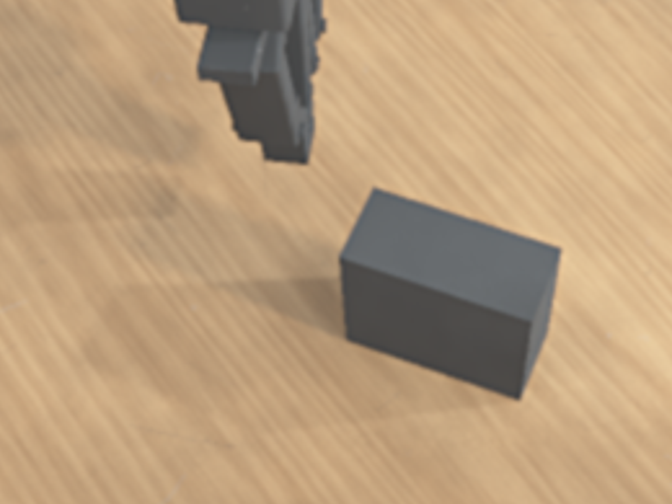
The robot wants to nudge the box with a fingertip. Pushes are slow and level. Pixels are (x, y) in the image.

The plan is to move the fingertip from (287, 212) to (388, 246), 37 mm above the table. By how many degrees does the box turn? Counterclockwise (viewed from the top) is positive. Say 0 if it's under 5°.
0
